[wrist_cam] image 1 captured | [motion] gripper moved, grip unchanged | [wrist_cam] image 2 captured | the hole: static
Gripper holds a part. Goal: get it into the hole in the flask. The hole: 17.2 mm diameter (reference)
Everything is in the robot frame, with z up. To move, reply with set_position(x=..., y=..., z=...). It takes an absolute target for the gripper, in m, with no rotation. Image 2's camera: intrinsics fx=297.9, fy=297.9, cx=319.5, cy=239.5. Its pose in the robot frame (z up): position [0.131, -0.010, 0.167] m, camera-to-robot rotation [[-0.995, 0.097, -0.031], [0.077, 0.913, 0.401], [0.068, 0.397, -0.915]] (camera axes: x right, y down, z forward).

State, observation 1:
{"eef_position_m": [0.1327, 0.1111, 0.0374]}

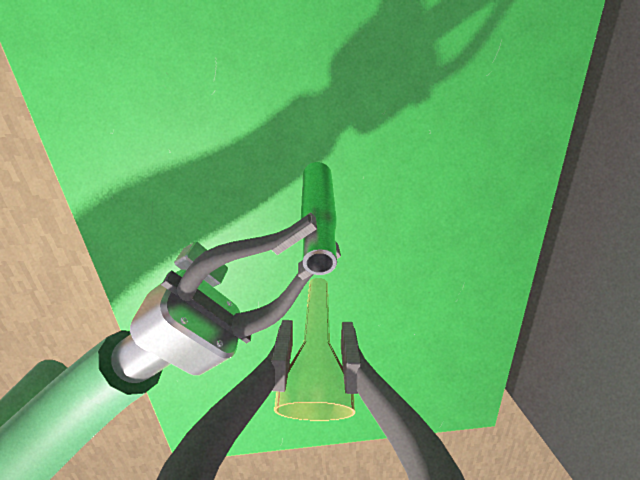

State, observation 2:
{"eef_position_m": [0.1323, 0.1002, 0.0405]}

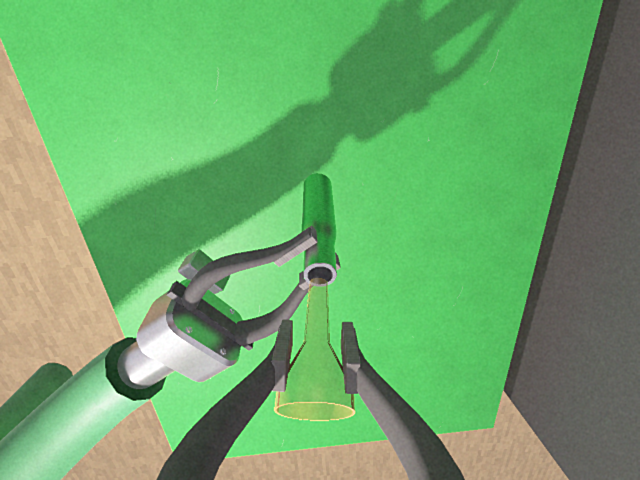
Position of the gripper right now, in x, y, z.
[0.1323, 0.1002, 0.0405]
